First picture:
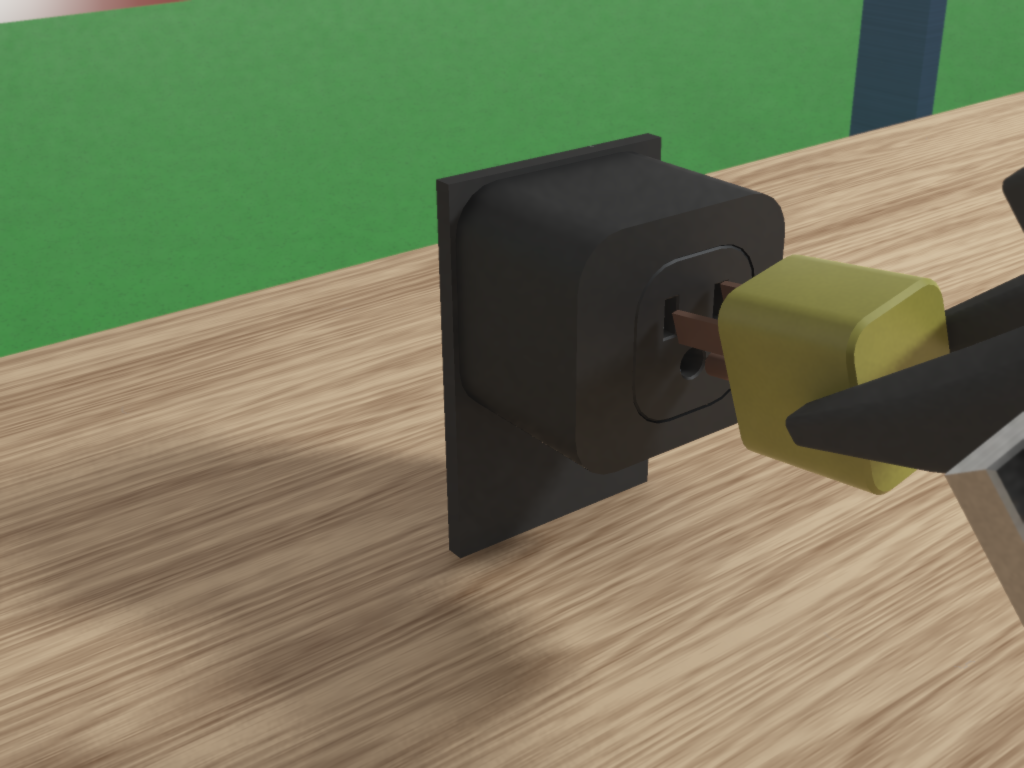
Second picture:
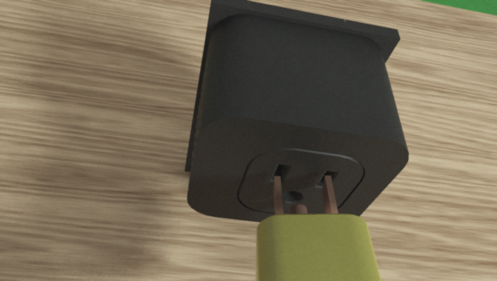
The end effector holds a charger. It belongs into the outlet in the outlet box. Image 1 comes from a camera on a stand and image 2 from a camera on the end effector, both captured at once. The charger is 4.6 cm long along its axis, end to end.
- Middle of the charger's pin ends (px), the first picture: [706, 335]
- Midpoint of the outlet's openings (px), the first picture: [694, 334]
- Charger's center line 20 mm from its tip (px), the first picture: [786, 357]
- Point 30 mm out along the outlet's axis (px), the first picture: [815, 389]
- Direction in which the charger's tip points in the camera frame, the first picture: [-0.59, -0.22, 0.77]
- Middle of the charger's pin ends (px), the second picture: [299, 194]
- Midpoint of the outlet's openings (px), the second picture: [297, 186]
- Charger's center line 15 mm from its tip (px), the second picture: [305, 244]
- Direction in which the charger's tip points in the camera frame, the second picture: [-0.01, -0.71, 0.71]
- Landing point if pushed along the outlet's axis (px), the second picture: [299, 185]
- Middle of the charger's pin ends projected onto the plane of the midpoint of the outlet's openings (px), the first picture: [695, 330]
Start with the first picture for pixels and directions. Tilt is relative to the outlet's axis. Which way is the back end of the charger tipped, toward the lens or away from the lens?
Toward the lens
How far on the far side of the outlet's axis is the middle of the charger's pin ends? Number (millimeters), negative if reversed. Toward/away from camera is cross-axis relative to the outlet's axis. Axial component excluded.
0
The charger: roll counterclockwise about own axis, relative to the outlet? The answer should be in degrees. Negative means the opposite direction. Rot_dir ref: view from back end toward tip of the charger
+12
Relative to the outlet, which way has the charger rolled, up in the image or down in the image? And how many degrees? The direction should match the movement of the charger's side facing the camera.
12° down
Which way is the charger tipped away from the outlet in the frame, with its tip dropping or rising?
dropping
